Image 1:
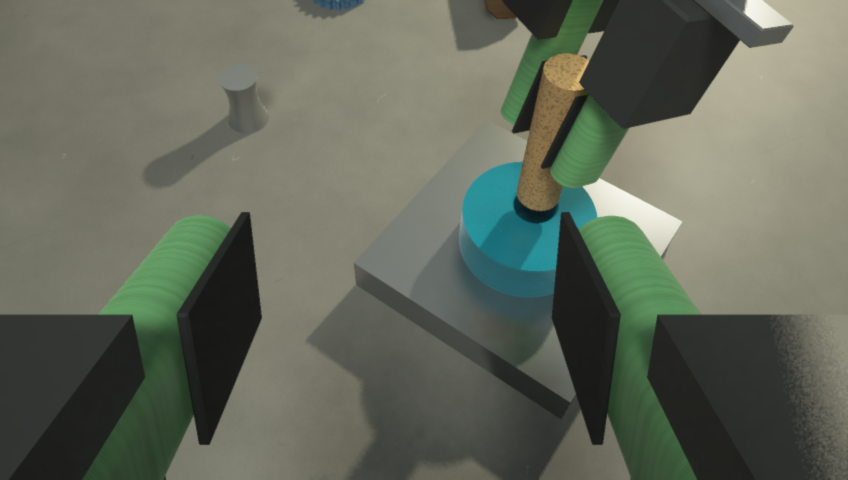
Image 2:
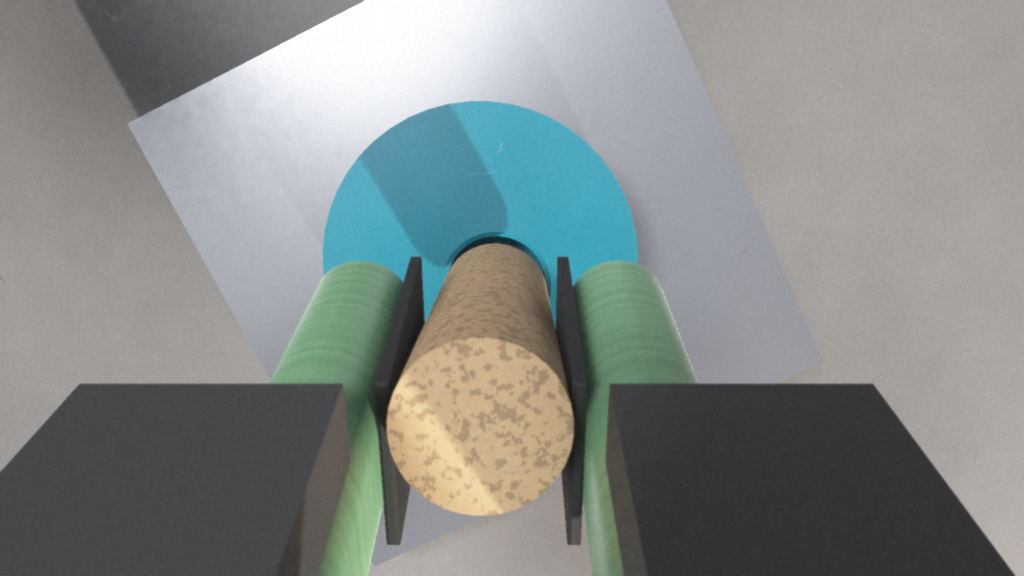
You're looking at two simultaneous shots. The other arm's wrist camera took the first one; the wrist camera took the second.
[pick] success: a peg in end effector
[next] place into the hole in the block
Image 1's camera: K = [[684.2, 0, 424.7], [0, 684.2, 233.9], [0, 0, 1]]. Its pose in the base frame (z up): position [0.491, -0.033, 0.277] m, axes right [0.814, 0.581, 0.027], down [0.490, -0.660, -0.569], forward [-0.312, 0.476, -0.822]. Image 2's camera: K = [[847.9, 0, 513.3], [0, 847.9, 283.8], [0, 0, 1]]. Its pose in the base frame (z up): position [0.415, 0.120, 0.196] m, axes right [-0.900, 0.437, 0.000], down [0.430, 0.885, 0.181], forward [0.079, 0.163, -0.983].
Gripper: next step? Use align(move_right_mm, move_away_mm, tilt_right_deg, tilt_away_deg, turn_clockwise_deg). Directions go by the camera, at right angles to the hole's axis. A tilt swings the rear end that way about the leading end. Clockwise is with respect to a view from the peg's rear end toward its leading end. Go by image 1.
align(-0.1, 0.0, 0, 0, 0)
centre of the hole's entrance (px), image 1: (535, 204)
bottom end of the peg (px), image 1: (538, 193)
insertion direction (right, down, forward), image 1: [-0.03, 0.57, 0.82]
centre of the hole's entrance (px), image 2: (496, 286)
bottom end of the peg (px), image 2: (495, 295)
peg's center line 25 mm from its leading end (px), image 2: (491, 327)
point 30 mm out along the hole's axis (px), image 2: (492, 322)
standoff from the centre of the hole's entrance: 8 mm
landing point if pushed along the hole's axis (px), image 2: (496, 286)
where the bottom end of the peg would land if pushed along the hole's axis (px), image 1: (535, 204)

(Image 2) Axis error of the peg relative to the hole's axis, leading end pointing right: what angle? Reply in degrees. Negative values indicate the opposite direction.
0

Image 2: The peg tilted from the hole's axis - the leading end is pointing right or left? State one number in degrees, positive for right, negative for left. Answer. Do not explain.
0
